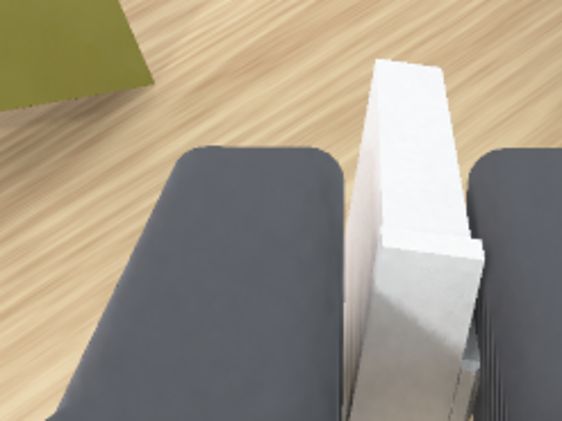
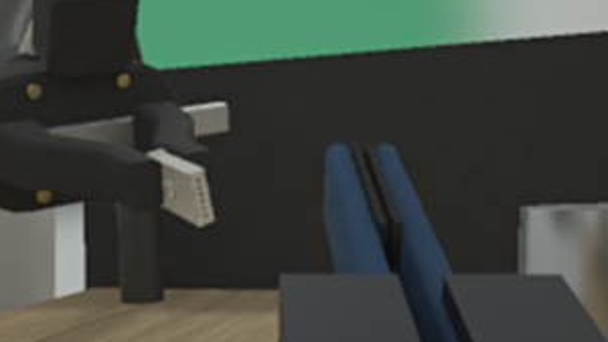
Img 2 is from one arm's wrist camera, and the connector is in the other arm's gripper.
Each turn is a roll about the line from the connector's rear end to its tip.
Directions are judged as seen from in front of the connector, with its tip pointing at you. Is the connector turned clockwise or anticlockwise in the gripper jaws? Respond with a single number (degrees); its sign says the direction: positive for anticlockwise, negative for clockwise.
+9

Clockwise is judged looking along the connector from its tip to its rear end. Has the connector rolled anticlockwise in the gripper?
yes

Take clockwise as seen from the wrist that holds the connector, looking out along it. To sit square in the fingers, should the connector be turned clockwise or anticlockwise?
anticlockwise

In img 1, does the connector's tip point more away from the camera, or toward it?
away
